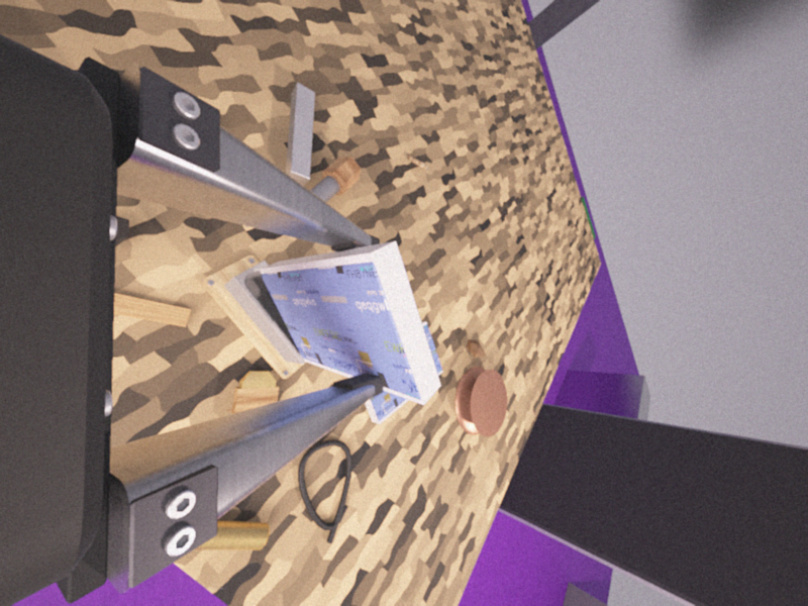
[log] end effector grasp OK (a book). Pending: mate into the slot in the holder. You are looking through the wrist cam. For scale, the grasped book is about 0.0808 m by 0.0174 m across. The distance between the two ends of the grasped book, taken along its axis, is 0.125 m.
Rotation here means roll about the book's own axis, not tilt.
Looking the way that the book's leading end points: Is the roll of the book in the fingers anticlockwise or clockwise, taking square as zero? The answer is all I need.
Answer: Anticlockwise
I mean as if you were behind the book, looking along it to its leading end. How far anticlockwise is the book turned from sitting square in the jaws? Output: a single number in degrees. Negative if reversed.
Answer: 27.7
